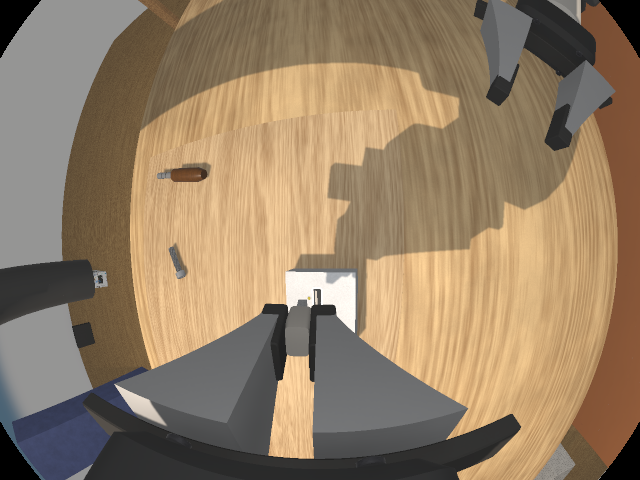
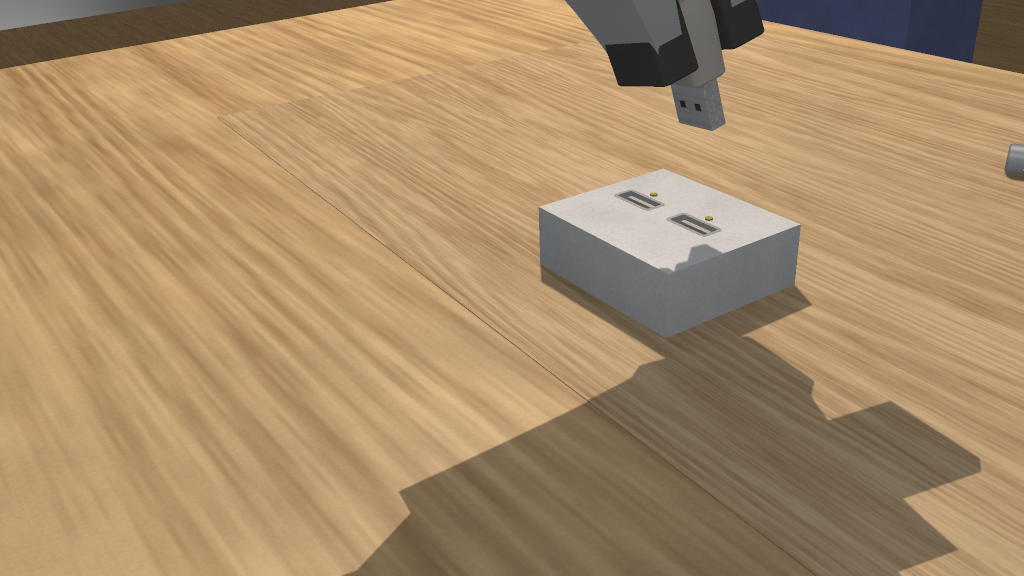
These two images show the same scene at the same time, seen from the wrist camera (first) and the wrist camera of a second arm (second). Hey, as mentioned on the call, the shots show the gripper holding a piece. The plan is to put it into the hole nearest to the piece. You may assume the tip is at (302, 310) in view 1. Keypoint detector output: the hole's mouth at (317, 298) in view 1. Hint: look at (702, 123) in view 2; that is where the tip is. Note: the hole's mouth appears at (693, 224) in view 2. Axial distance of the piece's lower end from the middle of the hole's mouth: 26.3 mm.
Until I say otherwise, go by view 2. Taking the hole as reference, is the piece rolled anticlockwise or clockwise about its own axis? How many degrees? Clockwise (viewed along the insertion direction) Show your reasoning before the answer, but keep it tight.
Across its tip, its midline runs from (695, 127) to (709, 119)
Matched to the hole, that would run from (695, 127) to (708, 119)
So it's rolled about 2° clockwise
=> 2° clockwise
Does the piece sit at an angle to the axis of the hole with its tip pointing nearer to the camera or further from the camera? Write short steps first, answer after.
Tip at (702, 123)
10 mm back along its center line: (693, 84)
If it were straight, that would be at (704, 82)
The difference has a component of 1.2 px nearer to the camera
At about 1.21 px/mm, that's 1.2 / 1.21 = 1.0 mm
Its rear end leans asin(1.0 / 10) = 6° that way, so its tip points further from the camera
=> further
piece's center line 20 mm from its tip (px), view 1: (299, 328)
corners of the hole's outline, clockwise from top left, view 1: (313, 288), (320, 289), (321, 308), (313, 307)
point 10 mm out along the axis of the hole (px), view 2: (695, 187)
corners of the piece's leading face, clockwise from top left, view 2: (678, 123), (692, 115), (726, 123), (712, 131)
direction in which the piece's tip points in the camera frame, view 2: [0.29, 0.82, 0.49]
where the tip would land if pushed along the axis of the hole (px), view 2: (696, 224)
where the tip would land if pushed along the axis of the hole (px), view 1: (316, 297)
